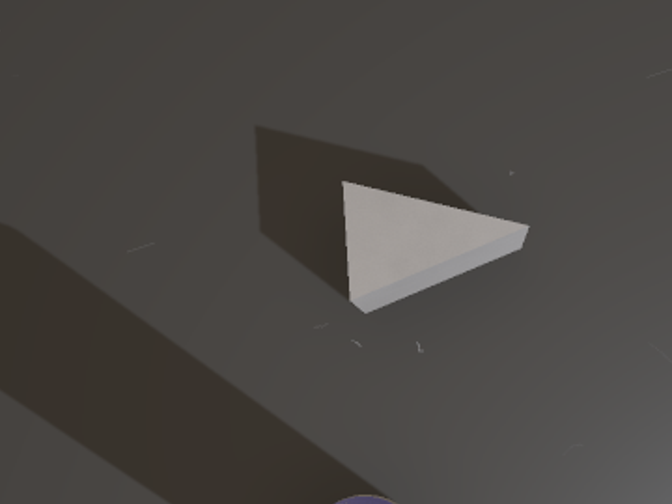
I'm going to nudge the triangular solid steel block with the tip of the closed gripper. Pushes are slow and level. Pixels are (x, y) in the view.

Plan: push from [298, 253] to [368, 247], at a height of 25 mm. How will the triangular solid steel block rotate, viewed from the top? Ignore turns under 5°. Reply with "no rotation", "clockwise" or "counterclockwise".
no rotation
